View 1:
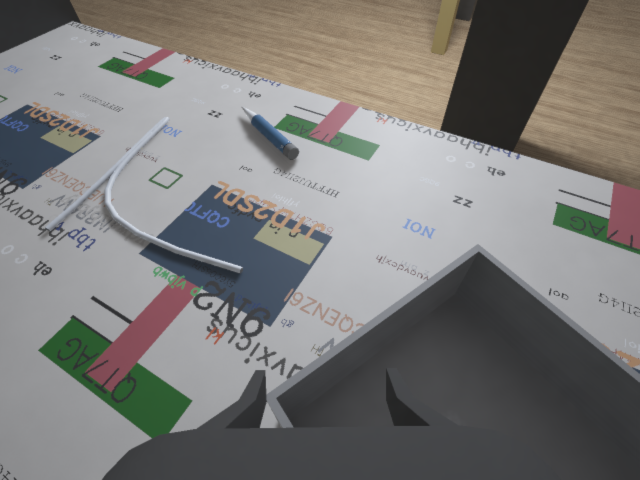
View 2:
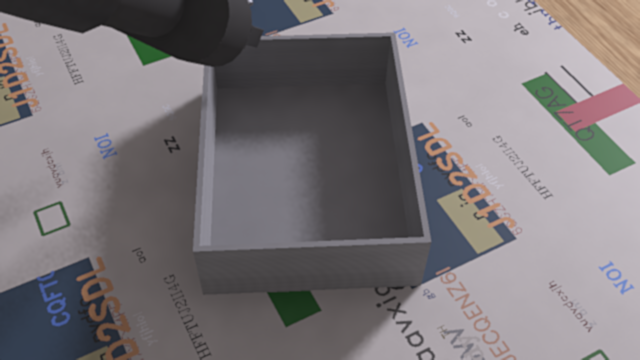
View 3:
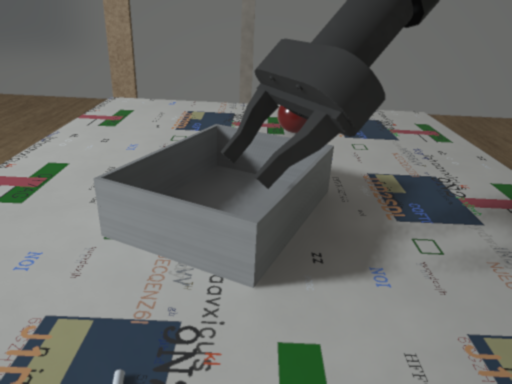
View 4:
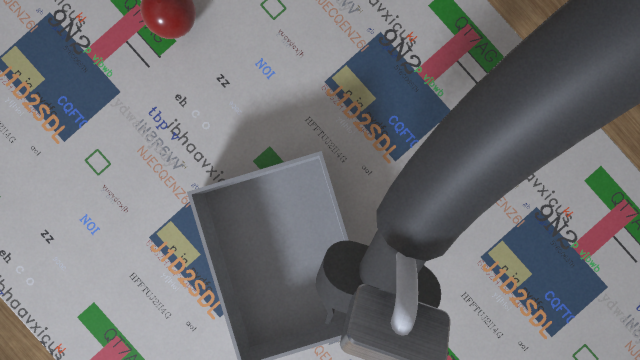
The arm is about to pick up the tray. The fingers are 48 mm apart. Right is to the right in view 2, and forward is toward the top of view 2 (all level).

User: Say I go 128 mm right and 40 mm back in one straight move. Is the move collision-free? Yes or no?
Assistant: Yes
